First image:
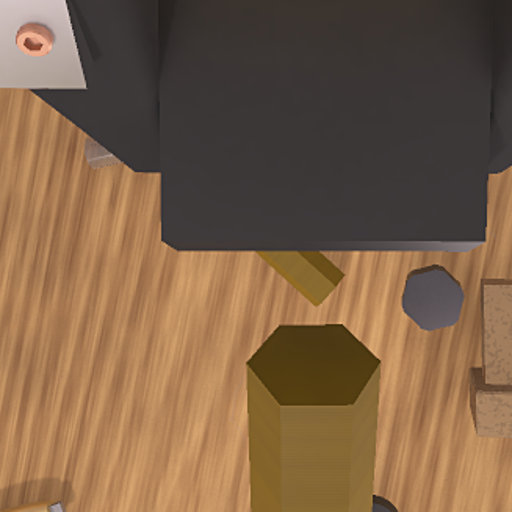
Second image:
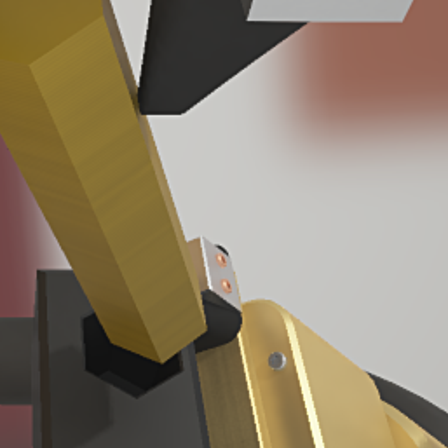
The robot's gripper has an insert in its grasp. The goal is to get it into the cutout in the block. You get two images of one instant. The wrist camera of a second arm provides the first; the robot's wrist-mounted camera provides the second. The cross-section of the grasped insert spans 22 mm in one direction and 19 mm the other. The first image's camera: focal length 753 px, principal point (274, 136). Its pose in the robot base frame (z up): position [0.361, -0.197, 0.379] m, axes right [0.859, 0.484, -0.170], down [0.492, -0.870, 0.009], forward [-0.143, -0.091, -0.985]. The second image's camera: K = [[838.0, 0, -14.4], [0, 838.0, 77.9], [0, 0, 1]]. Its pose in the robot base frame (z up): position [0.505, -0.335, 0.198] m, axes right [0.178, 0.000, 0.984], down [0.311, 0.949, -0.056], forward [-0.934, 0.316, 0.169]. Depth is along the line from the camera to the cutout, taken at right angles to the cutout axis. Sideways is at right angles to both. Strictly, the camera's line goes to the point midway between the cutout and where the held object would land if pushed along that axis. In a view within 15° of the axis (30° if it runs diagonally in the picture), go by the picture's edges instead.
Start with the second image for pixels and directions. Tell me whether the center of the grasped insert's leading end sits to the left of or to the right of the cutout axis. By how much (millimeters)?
Right, 3.1 mm

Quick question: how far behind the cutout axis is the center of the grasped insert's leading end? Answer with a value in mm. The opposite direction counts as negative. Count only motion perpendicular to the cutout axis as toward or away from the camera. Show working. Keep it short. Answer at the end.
The second image: tip at (155, 310), cutout at (130, 342)
The first image: tip at (313, 362), cutout at (294, 231)
Let g be the gap along the axis, d the offset away from the second image's camera, and s the offset to the right in the second image
s ≈ 3.1 mm
In the second image it looks 7.5 mm out along the axis: 0.45 g + 0.89 d - 0.02 s = 7.5
In the first image it looks 21.1 mm out along the axis: 0.97 g + 0.09 d + 0.21 s = 21.1
Solving: g = 21.3 mm, d = -2.3 mm
Answer: -2.3

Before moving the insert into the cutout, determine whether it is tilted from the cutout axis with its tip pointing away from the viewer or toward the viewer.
Away

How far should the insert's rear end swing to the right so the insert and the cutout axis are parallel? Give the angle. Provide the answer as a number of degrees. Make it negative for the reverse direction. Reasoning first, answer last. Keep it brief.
Tip at (155, 310)
50 mm back along its center line: (98, 173)
If it were straight, that would be at (198, 161)
The difference has a component of 92.8 px to the left
At about 6.39 px/mm, that's 92.8 / 6.39 = 14.5 mm
Its rear end leans asin(14.5 / 50) = 17° that way, so its tip points to the right
Answer: 17
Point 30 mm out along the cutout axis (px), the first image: (293, 407)
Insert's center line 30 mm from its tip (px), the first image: (311, 493)
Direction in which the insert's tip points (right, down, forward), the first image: [-0.01, -0.91, -0.41]
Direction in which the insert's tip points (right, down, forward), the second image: [0.32, 0.64, 0.70]
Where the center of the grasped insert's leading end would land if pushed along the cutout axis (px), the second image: (141, 356)
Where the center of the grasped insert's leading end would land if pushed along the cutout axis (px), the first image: (314, 234)

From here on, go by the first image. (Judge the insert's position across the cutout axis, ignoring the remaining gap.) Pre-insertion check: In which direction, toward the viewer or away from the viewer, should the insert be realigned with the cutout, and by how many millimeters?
Away from the viewer, 2.0 mm

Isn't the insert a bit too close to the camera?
Yes
